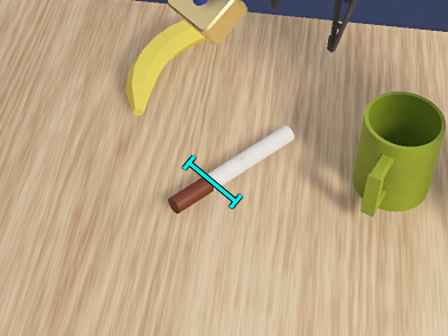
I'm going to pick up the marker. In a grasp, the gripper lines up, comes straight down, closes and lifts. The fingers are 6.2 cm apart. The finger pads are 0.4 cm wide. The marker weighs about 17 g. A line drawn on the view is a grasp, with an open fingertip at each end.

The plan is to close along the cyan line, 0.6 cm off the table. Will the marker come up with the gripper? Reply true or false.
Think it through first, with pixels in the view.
Open fingertips: (189, 162) and (235, 201)
Way in: clear.
The fingers overlap it by 1.0 cm from their tips.
Width at the pads: 1.5 cm
Once gripped, the pads press on it head-on.
Weight: about 17 g
Center of mass: (232, 168), 2.4 cm horizontally from the middle of where it's gripped
The pads can hold that.
Answer: true
